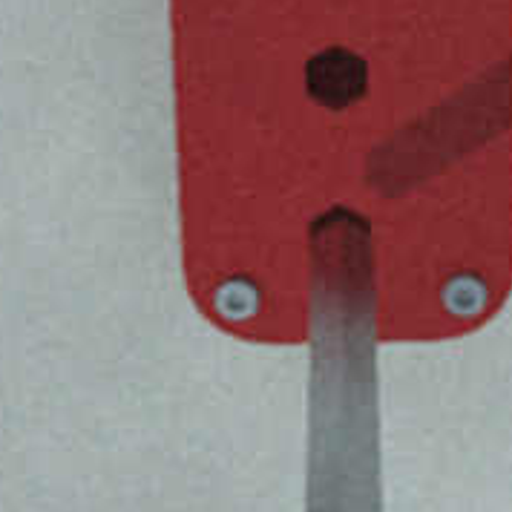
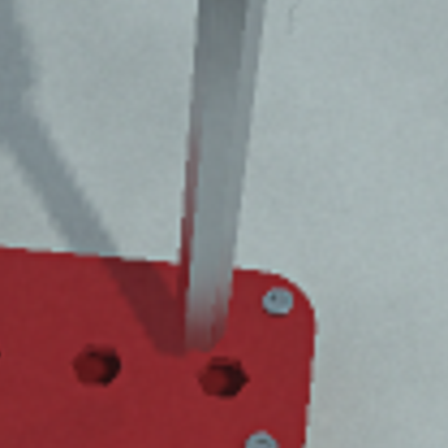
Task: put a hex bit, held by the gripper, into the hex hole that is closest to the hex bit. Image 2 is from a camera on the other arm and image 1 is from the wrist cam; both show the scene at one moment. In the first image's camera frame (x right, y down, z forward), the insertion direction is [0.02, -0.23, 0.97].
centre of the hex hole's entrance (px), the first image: (340, 236)
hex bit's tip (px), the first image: (342, 249)
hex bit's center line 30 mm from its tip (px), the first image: (343, 438)
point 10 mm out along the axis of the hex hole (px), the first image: (340, 282)
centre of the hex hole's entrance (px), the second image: (222, 377)
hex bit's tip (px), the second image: (199, 333)
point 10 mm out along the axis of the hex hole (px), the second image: (222, 334)
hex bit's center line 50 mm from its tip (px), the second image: (226, 55)
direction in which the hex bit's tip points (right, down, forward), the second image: [-0.07, 0.47, 0.88]
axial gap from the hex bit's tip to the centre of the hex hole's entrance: 9.2 mm
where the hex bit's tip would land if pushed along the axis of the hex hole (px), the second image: (200, 373)
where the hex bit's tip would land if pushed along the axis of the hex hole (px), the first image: (342, 209)

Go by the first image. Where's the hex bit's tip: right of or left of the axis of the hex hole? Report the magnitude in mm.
right, 0.2 mm

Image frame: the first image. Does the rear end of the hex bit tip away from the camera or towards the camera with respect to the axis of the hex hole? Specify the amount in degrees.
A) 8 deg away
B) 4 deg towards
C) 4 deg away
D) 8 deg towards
C

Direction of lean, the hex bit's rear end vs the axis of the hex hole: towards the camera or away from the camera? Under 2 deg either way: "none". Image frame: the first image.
away

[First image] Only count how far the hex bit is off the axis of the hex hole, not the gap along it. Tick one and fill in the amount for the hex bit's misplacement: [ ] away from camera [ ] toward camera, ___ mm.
Toward camera, 3.0 mm

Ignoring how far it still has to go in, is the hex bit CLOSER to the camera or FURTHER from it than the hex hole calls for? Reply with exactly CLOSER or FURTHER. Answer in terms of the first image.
CLOSER

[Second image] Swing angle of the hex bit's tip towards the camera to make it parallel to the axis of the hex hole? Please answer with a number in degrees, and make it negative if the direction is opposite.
0
